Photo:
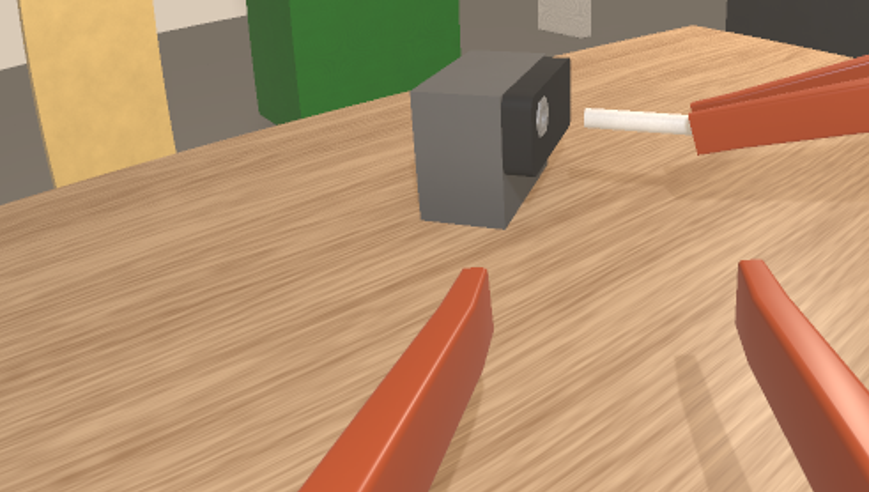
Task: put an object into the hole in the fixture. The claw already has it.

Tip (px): [585, 117]
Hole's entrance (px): [543, 116]
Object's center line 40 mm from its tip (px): [676, 124]
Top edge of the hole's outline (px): [544, 106]
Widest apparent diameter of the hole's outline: 21 px
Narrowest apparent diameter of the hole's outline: 5 px
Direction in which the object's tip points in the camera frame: [-0.98, -0.07, 0.17]
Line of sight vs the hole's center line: 76.1 degrees
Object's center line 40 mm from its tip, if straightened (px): [676, 124]
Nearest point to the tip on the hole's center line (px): [585, 119]
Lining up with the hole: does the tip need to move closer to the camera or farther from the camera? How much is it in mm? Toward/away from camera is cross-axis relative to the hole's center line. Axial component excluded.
Can't tell exactly from this view: somewhere between 2.0 mm closer and 12.0 mm farther. I'd look again from closer, or from another side.
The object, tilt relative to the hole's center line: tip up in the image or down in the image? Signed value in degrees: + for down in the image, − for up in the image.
0.0
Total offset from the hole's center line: 0.9 mm
